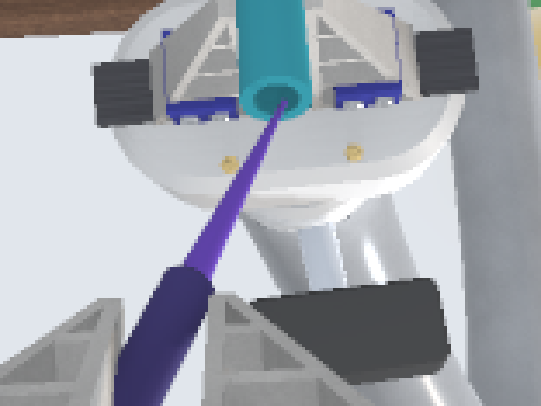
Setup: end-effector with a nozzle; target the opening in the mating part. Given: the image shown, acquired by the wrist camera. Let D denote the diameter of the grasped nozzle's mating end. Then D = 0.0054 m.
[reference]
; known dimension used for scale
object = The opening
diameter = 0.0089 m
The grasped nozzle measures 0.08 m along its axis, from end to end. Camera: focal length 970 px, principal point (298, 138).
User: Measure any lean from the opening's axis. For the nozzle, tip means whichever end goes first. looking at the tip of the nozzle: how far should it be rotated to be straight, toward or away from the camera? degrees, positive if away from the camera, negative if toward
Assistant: -8°

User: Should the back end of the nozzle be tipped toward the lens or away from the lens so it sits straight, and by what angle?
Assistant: Away from the lens, 8°

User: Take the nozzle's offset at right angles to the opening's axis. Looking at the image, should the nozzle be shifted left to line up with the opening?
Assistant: Yes

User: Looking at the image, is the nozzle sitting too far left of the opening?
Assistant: No

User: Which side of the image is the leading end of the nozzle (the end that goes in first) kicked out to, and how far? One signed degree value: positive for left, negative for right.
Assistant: -23°

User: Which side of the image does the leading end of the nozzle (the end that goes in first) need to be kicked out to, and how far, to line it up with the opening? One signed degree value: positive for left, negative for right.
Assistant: 23°
